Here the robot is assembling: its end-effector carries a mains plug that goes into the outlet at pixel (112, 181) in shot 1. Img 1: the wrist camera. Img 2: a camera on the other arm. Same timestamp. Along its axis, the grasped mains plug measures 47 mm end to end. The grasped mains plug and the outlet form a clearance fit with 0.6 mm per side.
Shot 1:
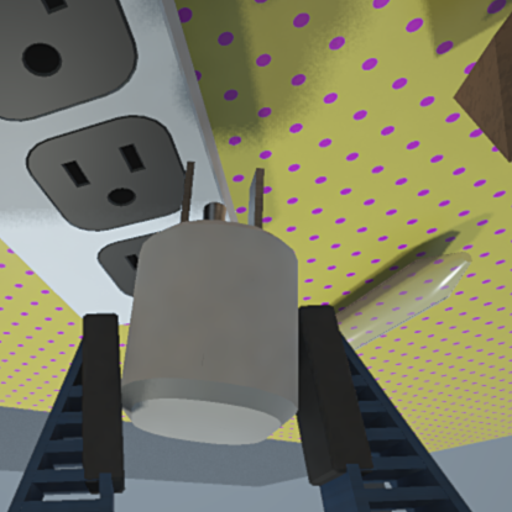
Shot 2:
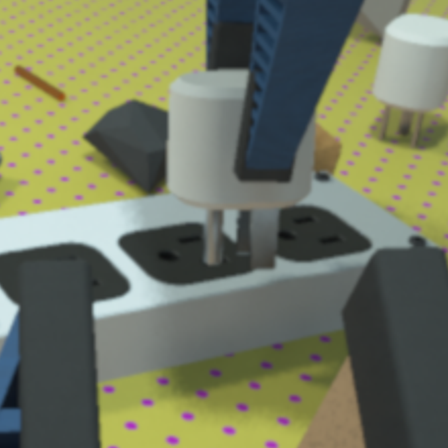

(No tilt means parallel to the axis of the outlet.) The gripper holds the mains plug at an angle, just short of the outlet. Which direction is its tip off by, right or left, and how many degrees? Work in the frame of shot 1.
Right, 10 degrees
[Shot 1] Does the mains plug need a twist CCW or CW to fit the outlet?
It needs a 19° twist CCW.
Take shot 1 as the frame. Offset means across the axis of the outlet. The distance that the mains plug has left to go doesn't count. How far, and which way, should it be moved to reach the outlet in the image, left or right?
21.8 mm left
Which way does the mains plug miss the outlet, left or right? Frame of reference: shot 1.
right
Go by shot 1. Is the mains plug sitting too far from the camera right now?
No
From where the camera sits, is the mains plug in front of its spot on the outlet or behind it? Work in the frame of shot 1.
in front
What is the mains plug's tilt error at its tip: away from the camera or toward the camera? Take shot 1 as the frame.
The tip is off by 2° toward the camera.
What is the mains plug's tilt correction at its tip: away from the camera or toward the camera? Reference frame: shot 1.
The tip needs 2° away from the camera.
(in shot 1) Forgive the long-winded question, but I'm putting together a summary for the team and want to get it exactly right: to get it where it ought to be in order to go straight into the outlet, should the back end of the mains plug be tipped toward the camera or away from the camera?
Toward
